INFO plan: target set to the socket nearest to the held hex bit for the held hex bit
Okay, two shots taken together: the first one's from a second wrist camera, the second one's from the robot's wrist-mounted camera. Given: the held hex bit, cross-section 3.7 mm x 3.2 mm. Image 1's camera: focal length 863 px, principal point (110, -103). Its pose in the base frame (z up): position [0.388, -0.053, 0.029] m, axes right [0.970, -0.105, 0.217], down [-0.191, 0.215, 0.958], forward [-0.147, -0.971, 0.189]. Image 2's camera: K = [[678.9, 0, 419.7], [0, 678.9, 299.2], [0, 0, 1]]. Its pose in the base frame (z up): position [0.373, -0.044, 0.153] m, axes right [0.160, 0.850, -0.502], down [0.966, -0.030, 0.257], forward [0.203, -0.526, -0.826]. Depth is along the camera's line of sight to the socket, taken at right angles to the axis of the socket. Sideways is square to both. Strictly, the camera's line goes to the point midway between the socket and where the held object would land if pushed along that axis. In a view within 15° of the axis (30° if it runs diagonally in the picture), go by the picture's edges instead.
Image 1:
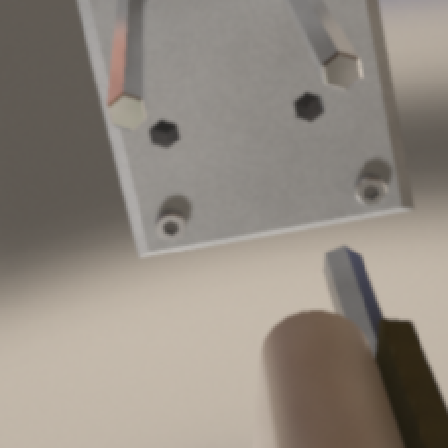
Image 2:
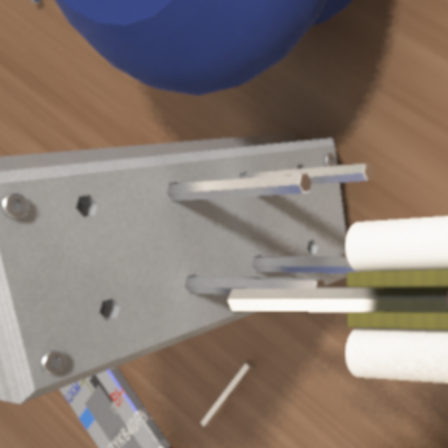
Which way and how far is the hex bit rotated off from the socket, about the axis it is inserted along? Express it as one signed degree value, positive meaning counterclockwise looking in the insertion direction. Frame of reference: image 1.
-14.9°

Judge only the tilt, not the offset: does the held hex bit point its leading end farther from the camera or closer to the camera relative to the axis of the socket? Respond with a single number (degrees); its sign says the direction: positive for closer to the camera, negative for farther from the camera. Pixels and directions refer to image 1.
-2.2
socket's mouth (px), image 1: (309, 107)
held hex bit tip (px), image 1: (341, 261)
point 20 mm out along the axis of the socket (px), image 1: (344, 191)
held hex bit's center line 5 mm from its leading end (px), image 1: (353, 296)
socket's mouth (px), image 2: (109, 309)
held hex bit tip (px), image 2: (235, 299)
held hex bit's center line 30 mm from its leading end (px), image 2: (401, 299)
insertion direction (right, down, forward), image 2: [-0.86, -0.03, 0.51]
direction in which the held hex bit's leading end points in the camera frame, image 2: [-0.87, 0.00, 0.49]
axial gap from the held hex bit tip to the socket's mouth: 31.6 mm
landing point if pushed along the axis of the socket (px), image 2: (108, 293)
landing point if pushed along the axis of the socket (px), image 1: (286, 108)

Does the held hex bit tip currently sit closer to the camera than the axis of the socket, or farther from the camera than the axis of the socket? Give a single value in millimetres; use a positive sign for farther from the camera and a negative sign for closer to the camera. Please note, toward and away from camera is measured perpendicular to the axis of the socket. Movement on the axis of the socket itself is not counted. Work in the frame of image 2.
-0.5
